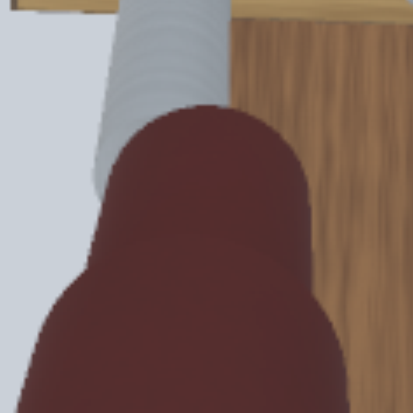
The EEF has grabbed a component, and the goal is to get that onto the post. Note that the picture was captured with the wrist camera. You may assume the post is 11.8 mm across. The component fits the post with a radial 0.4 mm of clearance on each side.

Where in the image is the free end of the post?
(161, 176)
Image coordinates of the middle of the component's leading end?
(207, 203)
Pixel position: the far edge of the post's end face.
(158, 235)
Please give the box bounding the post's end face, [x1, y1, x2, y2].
[93, 116, 228, 235]
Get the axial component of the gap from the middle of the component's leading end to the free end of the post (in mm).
3.8 mm
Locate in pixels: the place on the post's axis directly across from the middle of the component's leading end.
(158, 205)
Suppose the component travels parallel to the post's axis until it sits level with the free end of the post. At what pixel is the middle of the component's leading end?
(208, 175)
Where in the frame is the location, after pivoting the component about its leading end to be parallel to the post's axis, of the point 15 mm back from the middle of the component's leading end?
(204, 338)
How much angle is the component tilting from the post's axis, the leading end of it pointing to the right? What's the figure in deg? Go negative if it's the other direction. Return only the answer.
3
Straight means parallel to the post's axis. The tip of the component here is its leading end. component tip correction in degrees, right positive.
-3
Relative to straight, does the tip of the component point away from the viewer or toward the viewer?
away
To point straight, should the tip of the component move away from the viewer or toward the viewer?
toward
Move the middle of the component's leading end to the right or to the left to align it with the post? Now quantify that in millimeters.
Left, 4.1 mm
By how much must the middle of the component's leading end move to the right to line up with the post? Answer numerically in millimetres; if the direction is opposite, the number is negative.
-4.1
